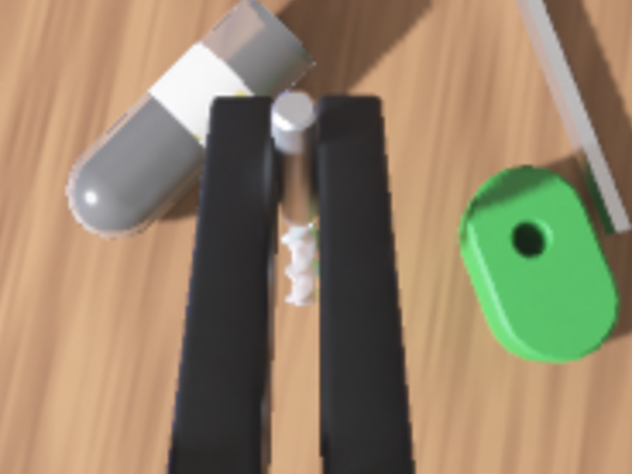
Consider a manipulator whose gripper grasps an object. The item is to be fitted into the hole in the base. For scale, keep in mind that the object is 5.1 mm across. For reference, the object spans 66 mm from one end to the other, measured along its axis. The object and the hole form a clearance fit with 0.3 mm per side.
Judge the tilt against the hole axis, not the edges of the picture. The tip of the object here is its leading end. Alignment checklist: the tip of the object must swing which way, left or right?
right

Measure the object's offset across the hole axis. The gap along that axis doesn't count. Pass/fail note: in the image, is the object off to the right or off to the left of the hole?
Off to the left

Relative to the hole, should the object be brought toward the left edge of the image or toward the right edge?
It should be brought toward the right edge.

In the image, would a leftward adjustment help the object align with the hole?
No

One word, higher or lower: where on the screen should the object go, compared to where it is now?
higher

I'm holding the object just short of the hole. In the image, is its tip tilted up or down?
Down

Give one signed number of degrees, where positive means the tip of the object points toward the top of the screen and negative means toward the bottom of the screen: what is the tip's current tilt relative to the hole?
-16
